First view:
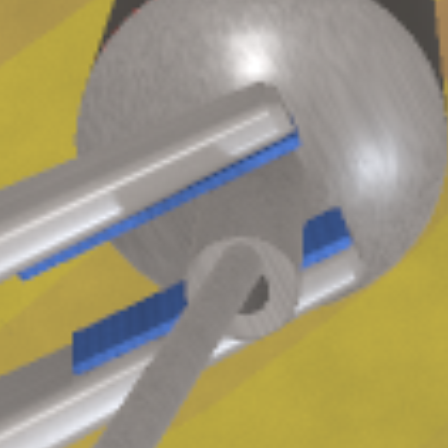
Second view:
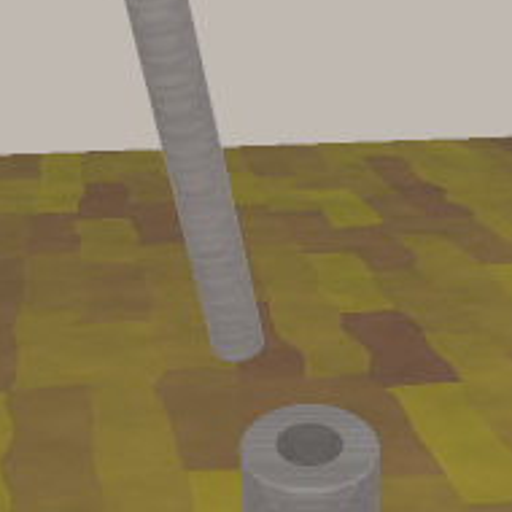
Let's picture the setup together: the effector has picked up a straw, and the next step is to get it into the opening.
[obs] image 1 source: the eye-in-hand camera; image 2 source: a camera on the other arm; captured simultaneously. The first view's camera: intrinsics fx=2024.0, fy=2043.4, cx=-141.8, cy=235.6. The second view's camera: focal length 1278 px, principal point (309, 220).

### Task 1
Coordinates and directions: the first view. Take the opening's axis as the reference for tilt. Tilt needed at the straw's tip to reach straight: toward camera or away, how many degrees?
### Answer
Toward, 4°
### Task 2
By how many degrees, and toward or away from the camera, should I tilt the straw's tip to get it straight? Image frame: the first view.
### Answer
4 degrees, toward the camera.
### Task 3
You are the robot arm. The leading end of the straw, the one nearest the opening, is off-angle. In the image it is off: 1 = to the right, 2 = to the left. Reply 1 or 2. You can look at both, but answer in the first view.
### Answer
1
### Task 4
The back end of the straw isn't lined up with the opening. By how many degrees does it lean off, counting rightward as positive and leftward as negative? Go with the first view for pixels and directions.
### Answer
-10°
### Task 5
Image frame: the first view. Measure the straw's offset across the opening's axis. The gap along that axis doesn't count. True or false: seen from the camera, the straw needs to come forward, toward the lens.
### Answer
False
